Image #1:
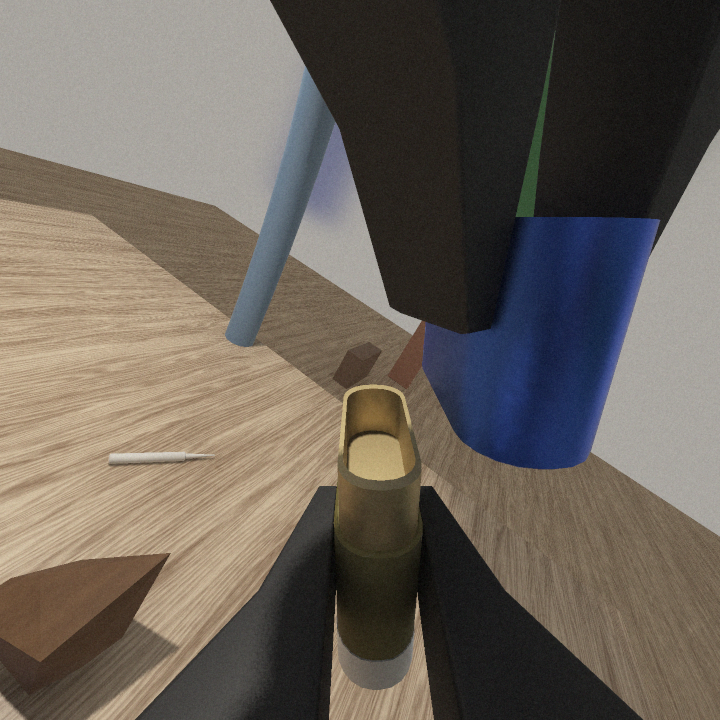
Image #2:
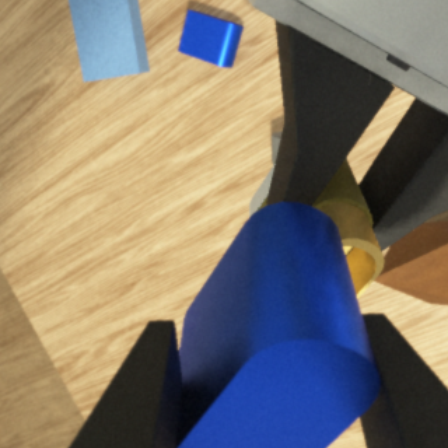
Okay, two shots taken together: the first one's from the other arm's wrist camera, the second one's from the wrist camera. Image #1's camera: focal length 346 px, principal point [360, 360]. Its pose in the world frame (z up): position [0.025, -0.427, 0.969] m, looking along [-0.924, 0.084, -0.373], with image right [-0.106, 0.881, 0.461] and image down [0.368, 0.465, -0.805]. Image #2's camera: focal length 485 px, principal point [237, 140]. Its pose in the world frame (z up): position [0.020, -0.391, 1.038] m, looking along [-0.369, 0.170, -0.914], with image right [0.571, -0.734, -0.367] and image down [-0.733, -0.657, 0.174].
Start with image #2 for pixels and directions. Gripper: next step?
Shift the grasped lid 13.3 mm to the right and 17.2 mm away from the viewer. Then slide it straight on.

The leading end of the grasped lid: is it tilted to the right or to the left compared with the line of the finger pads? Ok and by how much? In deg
1° right

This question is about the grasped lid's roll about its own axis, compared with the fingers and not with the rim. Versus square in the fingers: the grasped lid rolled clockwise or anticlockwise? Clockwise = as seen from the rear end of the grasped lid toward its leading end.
clockwise

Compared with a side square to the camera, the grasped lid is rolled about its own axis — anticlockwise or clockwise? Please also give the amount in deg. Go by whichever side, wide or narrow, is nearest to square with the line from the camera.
30° clockwise
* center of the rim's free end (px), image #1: [376, 424]
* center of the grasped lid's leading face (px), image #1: [486, 395]
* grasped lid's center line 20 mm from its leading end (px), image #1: [503, 292]
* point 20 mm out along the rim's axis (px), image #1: [378, 337]
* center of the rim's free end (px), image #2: [320, 300]
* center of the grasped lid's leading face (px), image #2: [257, 284]
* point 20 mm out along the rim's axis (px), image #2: [336, 374]
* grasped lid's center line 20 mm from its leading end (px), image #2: [260, 369]
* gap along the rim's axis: 9.9 mm
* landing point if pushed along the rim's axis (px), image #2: [255, 253]
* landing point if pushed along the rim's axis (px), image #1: [480, 438]

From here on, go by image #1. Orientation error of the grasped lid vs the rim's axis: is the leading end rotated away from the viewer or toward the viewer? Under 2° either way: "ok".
ok

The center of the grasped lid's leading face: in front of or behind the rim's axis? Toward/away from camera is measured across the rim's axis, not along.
in front
